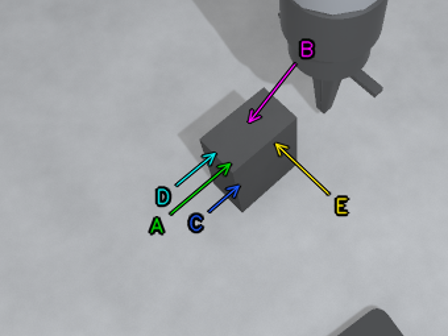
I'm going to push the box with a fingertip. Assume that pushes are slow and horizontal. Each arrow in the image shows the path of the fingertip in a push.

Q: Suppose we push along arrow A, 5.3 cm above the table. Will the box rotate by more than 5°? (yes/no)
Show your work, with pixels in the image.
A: The push goes from (170, 213) to (229, 164).
In the image, it goes mostly right.
The center of mass is at (252, 152). Projected to the push's height, it's at (251, 146).
The push's line passes through the center of mass.
Pushing right, through the center of mass, slides it with almost no turn.
Answer: no
